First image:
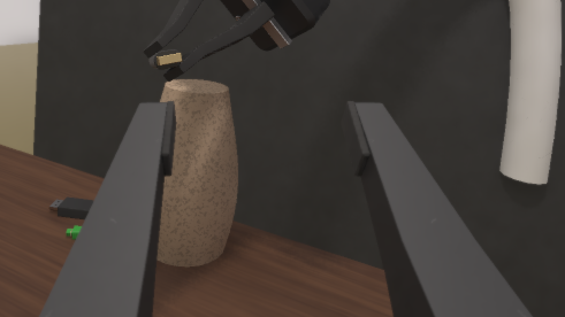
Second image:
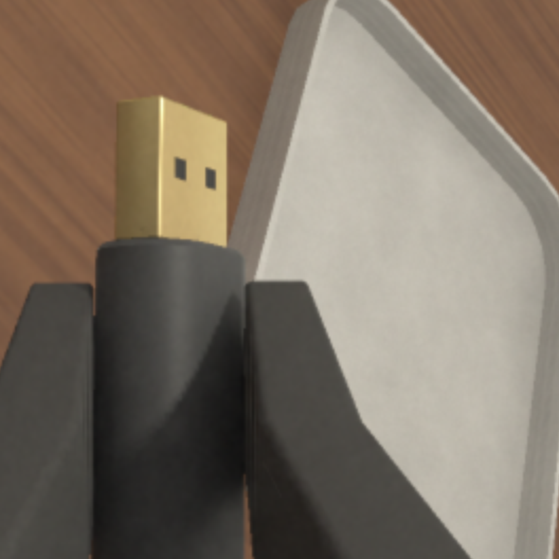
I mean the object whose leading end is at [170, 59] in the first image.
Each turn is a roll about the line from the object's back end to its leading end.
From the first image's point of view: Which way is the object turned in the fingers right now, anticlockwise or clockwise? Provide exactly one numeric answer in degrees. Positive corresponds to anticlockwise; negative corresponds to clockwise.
-30

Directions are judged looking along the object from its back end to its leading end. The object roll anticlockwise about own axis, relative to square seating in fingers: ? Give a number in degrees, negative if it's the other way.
30

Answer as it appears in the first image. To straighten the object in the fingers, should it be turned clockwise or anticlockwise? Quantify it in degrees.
30° anticlockwise
